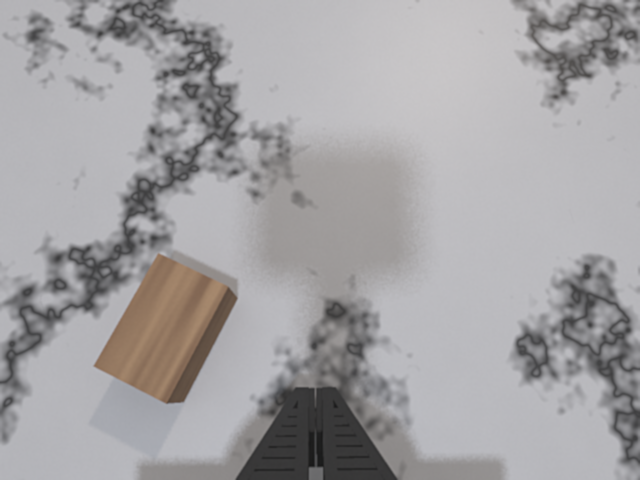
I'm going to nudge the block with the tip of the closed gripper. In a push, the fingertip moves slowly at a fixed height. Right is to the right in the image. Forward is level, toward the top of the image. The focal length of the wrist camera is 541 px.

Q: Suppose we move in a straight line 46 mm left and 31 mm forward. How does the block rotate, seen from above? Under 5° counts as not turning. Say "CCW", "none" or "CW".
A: CCW

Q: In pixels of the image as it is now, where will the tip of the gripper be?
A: (166, 298)

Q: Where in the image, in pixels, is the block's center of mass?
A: (171, 329)

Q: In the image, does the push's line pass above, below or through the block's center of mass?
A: Above it

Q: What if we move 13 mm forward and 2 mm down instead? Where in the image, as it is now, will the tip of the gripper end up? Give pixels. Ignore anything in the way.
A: (315, 360)

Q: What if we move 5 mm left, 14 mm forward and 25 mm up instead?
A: (297, 348)

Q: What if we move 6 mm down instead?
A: (315, 404)

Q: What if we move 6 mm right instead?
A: (335, 404)

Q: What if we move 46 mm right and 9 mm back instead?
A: (475, 437)
